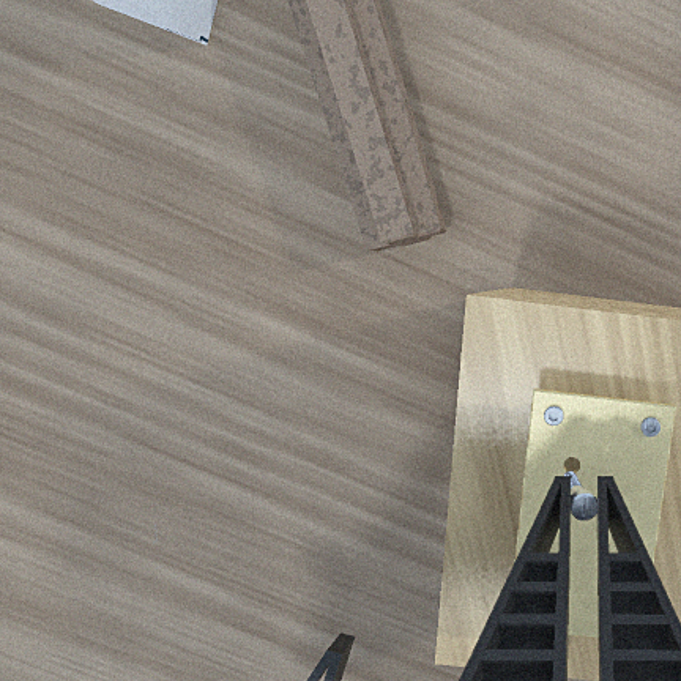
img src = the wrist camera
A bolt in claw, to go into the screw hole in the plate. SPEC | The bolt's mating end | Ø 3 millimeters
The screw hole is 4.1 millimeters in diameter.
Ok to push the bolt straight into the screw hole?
Not yet. Tilt the bolt's tail end 10° left, pivoting on its tip. Then slide it straight in.
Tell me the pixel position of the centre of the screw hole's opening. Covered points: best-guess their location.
[571, 465]
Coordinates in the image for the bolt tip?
[569, 477]
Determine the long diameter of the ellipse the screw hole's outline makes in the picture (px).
17 px
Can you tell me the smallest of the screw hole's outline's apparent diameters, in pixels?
16 px
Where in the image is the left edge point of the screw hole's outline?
[563, 464]
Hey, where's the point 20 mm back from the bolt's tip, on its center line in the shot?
[584, 506]
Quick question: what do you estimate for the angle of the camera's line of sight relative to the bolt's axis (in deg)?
19°
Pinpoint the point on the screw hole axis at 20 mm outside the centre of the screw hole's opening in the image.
[570, 490]
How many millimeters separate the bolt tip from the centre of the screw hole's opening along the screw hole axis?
10.2 mm
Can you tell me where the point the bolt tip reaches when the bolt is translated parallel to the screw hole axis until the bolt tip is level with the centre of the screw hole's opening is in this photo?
[570, 465]
